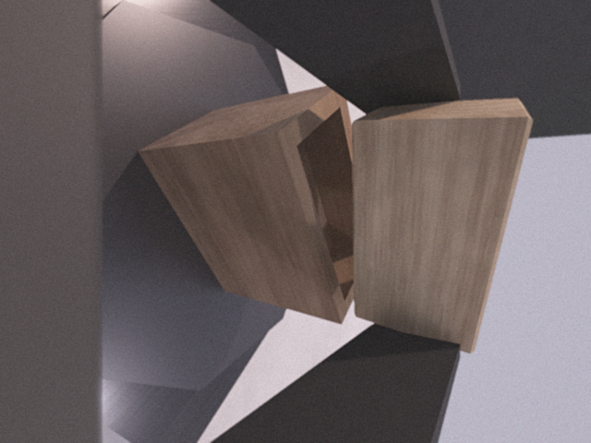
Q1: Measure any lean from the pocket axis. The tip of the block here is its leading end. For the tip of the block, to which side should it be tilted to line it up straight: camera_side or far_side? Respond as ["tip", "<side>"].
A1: ["tip", "far_side"]
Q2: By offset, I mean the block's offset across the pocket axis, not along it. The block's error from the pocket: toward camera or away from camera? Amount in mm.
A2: Toward camera, 4 mm.
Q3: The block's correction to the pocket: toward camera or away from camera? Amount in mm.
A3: Away from camera, 4 mm.
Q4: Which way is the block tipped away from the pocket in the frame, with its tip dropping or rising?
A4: rising
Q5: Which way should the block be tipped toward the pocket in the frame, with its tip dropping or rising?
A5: dropping
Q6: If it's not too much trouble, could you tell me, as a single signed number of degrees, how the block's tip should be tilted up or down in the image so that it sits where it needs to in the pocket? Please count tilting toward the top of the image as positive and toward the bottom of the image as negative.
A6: -4.8°
